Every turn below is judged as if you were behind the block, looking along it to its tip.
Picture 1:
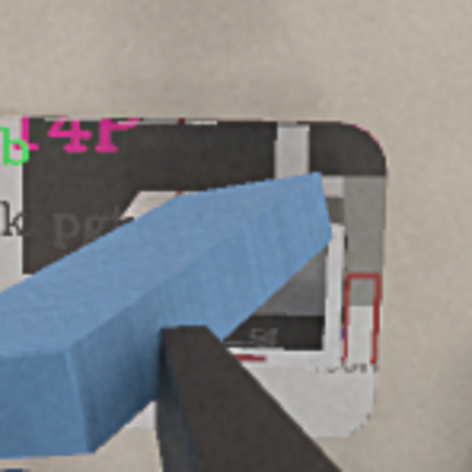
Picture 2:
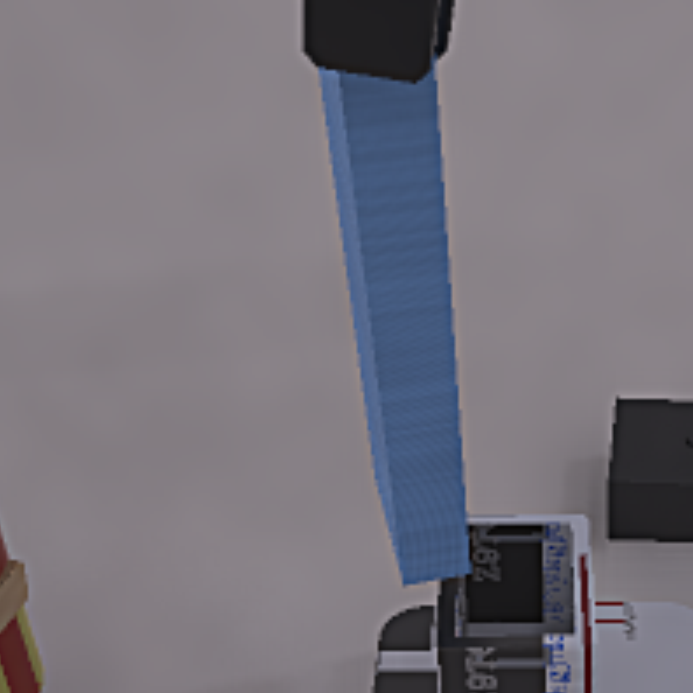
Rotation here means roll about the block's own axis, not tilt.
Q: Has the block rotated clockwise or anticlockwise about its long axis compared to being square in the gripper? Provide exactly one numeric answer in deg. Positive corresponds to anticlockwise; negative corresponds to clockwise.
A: 14

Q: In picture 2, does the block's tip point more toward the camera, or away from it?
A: away
